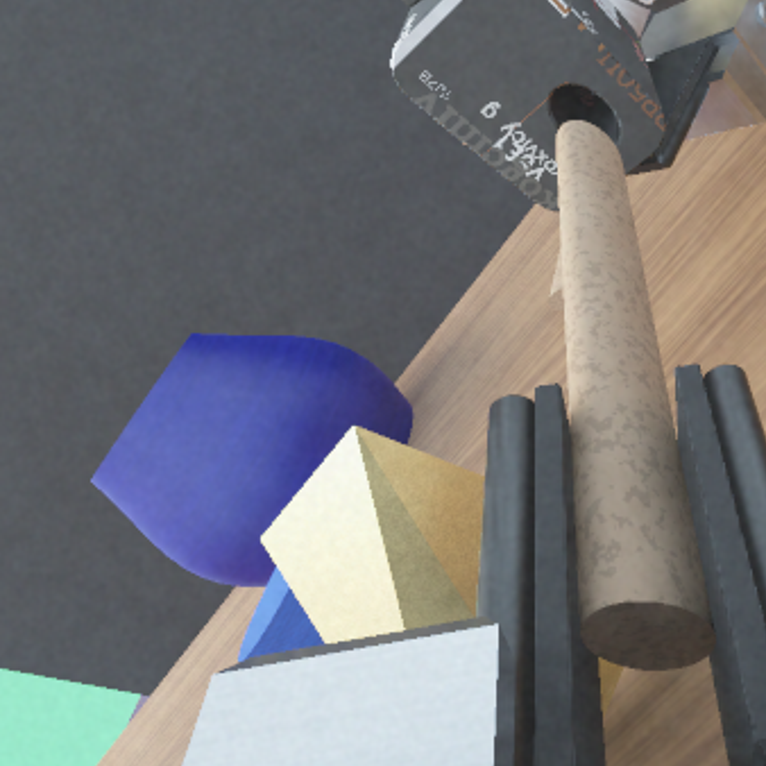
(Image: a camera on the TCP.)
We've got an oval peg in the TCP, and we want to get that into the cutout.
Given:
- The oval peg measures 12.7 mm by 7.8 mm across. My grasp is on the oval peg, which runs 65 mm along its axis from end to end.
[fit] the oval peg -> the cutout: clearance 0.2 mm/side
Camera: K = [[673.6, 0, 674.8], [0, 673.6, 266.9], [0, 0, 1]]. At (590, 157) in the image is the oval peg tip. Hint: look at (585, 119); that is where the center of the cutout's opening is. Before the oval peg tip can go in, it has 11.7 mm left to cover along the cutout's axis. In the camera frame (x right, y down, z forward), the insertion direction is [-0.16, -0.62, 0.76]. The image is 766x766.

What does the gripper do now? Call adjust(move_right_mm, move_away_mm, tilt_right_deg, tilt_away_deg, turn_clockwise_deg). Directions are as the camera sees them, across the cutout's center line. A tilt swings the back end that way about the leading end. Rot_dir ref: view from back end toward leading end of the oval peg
adjust(0.0, 0.0, 0, 0, -11)
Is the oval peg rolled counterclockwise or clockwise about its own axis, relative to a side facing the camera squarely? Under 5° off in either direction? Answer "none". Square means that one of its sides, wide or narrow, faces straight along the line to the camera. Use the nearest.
Counterclockwise
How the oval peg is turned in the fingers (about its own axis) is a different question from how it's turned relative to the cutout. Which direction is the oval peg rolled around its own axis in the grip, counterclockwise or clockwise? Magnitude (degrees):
Counterclockwise, 26°
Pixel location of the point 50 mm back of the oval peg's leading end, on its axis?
(627, 452)
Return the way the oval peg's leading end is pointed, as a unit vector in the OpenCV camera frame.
[-0.16, -0.62, 0.76]
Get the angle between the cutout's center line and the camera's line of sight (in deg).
27°
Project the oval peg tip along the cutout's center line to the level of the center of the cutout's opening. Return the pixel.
(585, 119)
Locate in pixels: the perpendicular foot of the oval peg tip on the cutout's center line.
(590, 157)
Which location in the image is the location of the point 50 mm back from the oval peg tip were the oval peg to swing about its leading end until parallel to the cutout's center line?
(627, 452)
